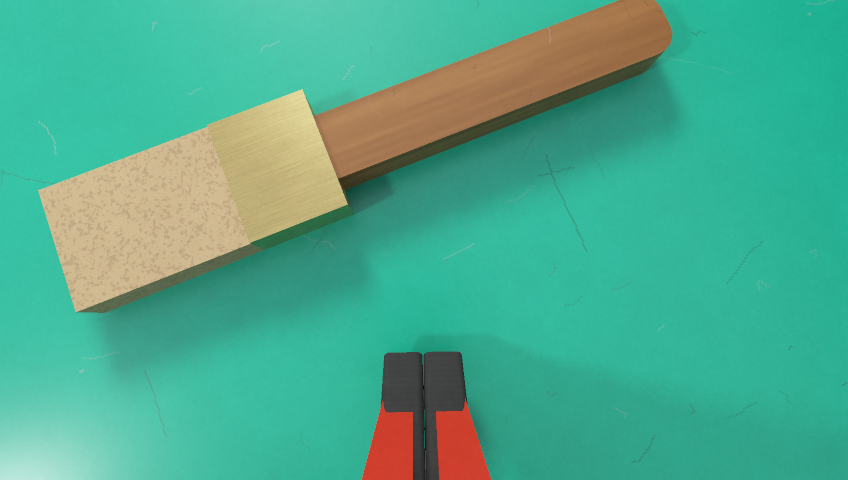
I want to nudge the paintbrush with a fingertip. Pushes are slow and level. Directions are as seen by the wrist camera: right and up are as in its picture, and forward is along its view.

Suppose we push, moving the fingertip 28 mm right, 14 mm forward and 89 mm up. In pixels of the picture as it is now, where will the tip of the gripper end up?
(523, 38)

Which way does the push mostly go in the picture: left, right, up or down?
up

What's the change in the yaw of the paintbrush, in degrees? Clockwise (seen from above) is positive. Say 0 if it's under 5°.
-16
